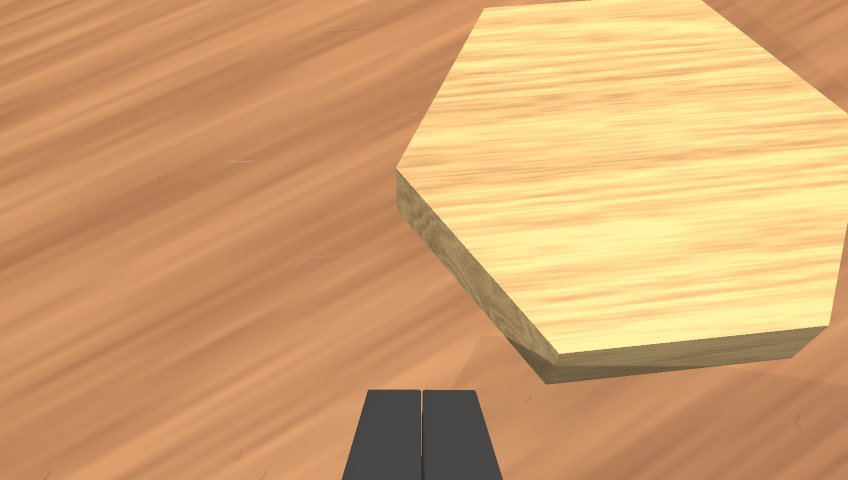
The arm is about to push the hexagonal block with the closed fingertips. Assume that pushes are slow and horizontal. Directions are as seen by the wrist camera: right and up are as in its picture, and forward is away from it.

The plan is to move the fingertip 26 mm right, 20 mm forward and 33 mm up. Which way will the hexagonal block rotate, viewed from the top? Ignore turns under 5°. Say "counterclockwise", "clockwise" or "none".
none

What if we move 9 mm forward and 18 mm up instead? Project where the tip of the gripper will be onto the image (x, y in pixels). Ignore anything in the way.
[421, 326]

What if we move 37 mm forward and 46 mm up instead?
[421, 172]

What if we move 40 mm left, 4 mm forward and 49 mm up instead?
[160, 130]

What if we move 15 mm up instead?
[421, 357]
